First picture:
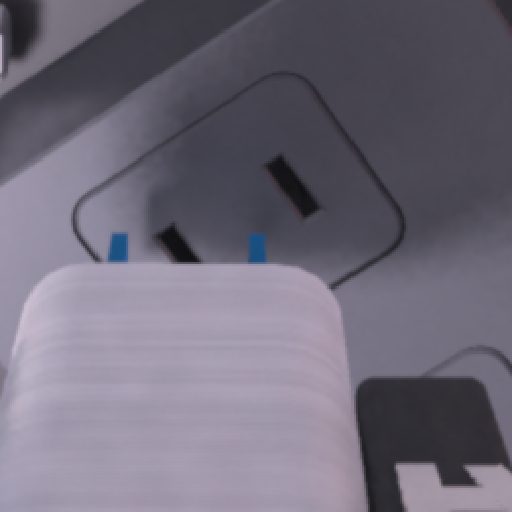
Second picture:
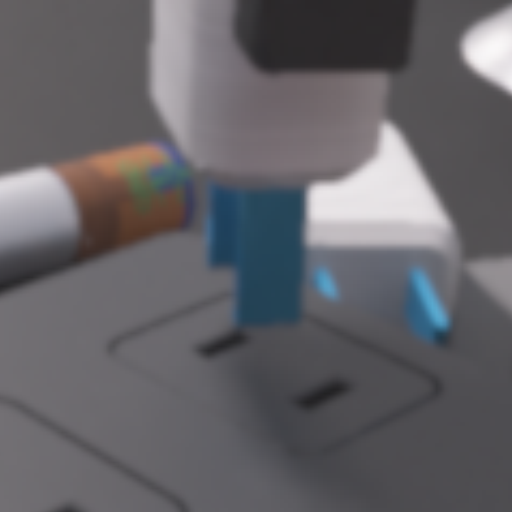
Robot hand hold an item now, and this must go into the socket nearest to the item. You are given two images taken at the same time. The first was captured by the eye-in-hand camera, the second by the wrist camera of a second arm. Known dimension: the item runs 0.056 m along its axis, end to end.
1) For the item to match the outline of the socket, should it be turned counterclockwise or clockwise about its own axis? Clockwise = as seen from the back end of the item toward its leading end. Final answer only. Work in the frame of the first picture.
Counterclockwise

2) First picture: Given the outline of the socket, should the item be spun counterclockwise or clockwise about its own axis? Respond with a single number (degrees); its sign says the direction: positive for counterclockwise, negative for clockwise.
34.8

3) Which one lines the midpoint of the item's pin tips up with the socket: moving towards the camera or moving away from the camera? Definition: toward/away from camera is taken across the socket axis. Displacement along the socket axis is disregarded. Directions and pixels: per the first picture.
Towards

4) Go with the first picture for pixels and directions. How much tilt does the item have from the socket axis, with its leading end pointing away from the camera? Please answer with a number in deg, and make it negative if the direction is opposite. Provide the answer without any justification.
-1.4

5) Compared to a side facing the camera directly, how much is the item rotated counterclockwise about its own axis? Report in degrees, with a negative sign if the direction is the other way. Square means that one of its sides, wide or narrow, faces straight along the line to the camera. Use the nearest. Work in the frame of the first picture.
3.1

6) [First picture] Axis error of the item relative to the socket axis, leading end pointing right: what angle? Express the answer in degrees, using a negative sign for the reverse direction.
1.1

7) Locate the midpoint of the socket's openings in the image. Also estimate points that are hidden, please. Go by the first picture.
(238,224)

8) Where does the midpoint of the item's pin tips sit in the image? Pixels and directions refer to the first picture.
(188,261)

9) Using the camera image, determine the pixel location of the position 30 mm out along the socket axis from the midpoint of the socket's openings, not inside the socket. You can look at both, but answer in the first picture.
(247,379)

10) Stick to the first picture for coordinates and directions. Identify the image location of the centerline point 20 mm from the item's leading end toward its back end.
(182,372)

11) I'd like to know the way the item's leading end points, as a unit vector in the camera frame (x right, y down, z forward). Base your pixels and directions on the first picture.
[0.02, -0.31, 0.95]

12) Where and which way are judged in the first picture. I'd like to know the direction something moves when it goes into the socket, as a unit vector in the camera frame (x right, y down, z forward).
[0.00, -0.29, 0.96]

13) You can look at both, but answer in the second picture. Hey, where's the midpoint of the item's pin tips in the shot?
(251,294)

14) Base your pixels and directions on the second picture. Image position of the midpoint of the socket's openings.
(272,366)

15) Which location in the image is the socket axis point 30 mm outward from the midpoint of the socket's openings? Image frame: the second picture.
(301,75)

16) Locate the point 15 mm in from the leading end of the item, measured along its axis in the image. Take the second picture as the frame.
(260,152)

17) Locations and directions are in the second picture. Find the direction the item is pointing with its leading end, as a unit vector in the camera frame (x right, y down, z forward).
[-0.01, 0.91, 0.42]

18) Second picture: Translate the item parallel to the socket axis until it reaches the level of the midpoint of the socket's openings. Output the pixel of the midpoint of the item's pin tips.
(247,343)

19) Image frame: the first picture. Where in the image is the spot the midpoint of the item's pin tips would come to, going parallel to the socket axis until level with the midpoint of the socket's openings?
(188,237)
